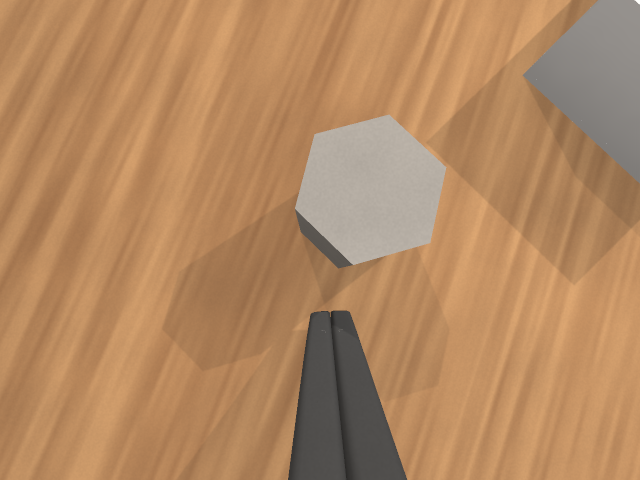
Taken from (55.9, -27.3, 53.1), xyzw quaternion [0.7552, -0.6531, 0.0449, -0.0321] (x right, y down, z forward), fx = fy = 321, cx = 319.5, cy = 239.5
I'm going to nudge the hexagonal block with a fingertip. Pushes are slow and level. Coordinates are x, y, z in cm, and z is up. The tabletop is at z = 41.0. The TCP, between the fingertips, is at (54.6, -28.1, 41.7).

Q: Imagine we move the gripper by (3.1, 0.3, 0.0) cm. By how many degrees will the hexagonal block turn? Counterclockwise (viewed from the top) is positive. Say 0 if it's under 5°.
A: -11

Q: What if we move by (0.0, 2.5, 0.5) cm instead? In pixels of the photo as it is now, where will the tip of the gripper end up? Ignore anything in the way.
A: (255, 307)

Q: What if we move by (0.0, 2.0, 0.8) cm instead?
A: (270, 311)
